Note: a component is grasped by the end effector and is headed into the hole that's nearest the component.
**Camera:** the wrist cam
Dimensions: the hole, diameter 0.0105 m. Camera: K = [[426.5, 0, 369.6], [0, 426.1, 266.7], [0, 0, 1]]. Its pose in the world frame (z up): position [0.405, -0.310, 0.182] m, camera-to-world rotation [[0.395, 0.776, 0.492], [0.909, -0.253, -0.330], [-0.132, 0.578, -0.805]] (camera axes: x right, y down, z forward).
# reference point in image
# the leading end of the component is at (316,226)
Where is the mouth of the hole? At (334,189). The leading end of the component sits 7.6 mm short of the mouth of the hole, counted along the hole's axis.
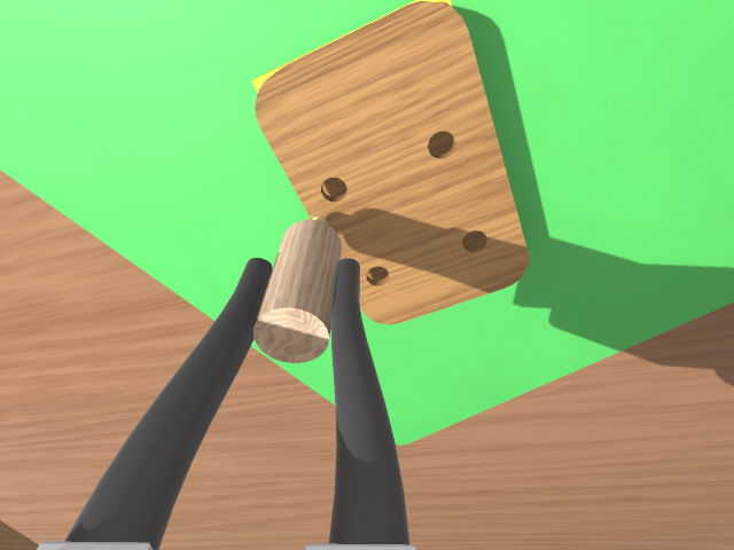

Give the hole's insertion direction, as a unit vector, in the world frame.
[0.00, -0.15, -0.99]

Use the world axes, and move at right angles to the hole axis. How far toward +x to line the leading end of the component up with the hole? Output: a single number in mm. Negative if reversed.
-8.5

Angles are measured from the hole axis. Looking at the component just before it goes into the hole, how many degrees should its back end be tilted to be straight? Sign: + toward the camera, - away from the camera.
+2°

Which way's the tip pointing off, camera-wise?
Toward the camera.

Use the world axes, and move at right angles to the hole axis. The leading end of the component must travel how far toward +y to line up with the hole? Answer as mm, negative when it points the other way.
11.2

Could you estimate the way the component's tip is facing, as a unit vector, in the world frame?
[-0.03, -0.13, -0.99]

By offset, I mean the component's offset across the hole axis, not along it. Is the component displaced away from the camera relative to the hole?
Yes

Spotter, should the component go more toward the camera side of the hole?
Yes
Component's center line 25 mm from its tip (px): (308,260)
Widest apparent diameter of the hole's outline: 26 px
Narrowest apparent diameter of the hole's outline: 24 px
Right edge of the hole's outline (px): (346,192)
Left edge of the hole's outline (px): (321,187)
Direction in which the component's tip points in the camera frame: [0.01, -0.56, 0.83]
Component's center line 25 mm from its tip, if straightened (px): (309,258)
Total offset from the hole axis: 14.1 mm
